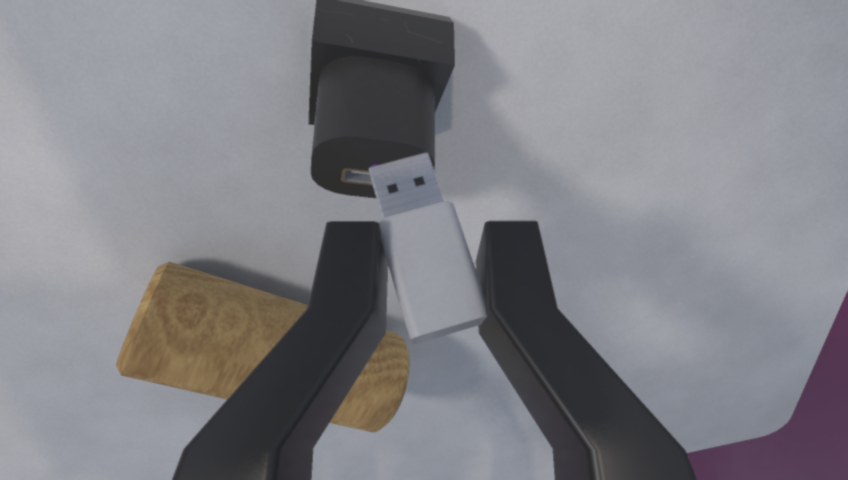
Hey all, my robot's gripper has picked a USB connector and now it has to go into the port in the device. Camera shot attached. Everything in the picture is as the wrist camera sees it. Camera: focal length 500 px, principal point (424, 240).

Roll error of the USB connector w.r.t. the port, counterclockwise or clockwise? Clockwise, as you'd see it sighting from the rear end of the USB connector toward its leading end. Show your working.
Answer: Across its leading end, its midline runs from (369, 172) to (427, 156)
Matched to the port, that would run from (369, 168) to (426, 160)
So it's rolled about 14° counterclockwise
Answer: Counterclockwise
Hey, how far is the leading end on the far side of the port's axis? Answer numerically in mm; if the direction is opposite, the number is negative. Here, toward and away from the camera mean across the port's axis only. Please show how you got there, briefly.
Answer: Leading end at (398, 164), port at (372, 178)
Gap along the axis ≈ 3.9 mm
Pushed straight in, it lands at (399, 147)
Its miss has a component of 31.9 px closer to the camera
Scale that way ≈ 2.42 px/mm
Offset = 31.9 / 2.42 = 13.2 mm
Answer: -13.2
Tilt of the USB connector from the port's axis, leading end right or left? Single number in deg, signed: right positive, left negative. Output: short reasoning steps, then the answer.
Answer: Leading end at (398, 164)
30 mm back along its center line: (442, 308)
If it were straight, that would be at (394, 312)
The difference has a component of 48.4 px right
At about 5.59 px/mm, that's 48.4 / 5.59 = 8.7 mm
Its rear end leans asin(8.7 / 30) = 17° that way, so its leading end points left
Answer: -17
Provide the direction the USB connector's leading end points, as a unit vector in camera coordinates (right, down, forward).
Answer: [-0.28, -0.91, 0.30]
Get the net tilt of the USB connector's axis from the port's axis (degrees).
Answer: 17°
